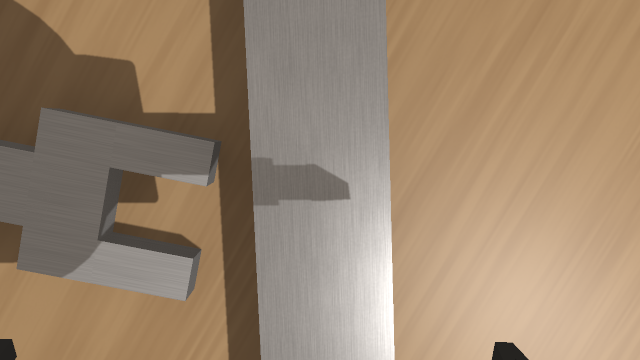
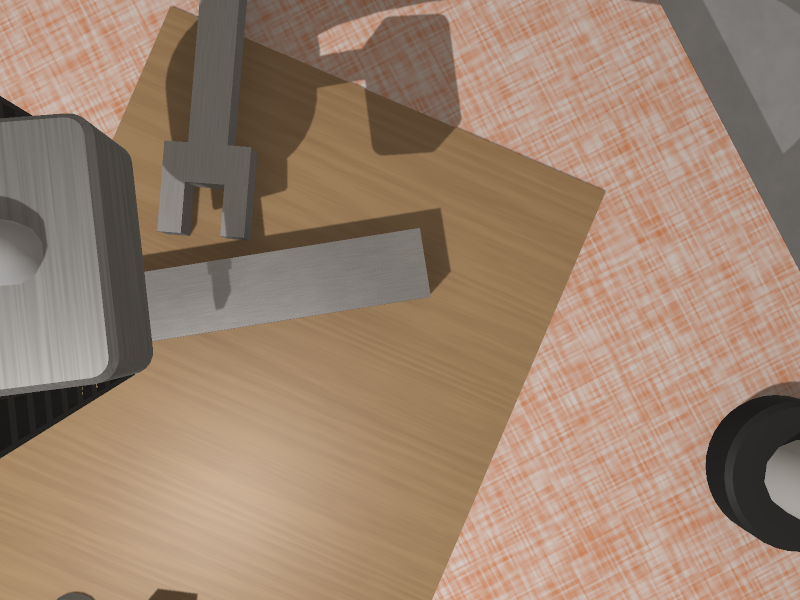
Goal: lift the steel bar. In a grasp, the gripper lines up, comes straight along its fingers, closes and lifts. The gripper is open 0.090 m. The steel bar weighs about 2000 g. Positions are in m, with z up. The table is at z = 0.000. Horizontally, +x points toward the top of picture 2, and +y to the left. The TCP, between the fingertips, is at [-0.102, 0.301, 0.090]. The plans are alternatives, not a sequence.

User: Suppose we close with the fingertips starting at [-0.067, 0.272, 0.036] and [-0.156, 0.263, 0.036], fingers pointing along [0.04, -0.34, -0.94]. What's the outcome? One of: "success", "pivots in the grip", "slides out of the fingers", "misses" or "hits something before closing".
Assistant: misses

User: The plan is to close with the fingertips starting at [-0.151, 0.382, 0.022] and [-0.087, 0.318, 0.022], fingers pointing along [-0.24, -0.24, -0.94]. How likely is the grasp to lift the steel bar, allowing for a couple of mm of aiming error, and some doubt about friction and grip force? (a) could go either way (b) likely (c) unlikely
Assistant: c
